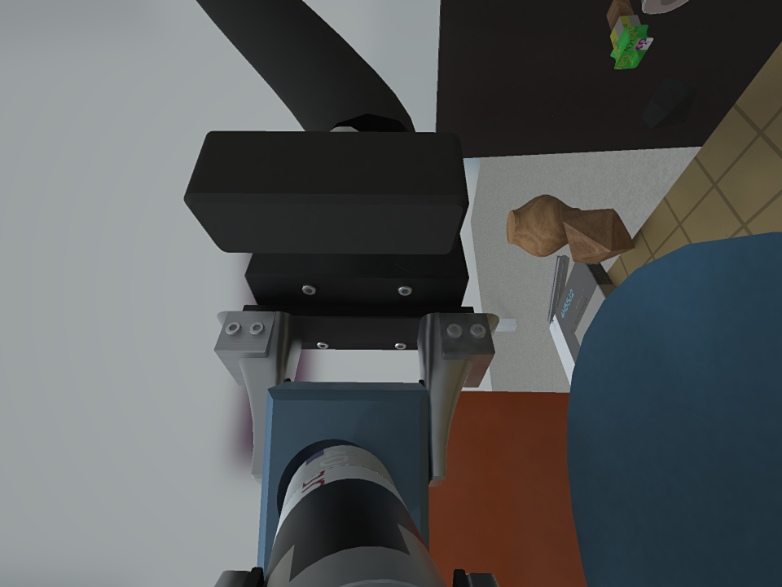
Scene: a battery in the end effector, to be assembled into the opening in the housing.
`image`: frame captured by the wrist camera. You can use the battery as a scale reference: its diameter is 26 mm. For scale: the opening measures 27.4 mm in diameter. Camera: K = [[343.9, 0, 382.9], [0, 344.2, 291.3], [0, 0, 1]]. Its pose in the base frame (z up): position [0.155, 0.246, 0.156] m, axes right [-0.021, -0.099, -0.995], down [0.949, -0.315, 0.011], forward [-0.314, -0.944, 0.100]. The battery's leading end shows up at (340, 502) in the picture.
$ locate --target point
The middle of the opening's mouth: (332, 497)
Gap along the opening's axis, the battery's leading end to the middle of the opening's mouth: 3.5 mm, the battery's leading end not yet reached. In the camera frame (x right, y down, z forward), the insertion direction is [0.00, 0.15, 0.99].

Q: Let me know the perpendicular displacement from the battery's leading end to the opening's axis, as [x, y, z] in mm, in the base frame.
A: [0.3, 0.2, 2.5]

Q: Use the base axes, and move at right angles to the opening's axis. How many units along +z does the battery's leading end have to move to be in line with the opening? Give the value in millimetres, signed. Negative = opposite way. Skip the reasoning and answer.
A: 2.5

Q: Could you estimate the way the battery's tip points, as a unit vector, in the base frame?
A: [-0.16, -0.95, 0.27]

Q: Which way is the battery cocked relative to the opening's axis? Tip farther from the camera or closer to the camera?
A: farther

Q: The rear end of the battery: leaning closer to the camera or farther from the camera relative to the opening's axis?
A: closer

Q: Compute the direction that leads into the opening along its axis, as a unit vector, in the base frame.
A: [-0.17, -0.98, 0.10]

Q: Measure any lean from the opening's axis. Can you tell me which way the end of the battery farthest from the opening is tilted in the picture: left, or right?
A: Right

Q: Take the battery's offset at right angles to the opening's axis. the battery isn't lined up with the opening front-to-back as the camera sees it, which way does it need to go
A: back, away from the camera

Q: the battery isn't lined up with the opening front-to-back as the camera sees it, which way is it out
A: forward, toward the camera

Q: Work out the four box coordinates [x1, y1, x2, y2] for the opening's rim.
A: [277, 439, 387, 558]

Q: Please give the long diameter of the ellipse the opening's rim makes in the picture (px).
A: 120 px

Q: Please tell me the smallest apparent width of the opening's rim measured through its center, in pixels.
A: 110 px

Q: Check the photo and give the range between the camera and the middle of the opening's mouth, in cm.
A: 10.0 cm

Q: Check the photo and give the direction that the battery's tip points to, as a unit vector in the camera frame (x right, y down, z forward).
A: [-0.17, 0.15, 0.97]

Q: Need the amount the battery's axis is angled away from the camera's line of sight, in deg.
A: 22.7°

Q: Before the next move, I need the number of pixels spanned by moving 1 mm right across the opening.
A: 4.0

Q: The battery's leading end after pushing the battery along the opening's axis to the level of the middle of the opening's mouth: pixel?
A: (342, 496)

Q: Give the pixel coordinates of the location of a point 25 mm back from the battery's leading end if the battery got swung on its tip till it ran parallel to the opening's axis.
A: (321, 570)

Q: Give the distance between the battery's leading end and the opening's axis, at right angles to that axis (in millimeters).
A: 2.5 mm
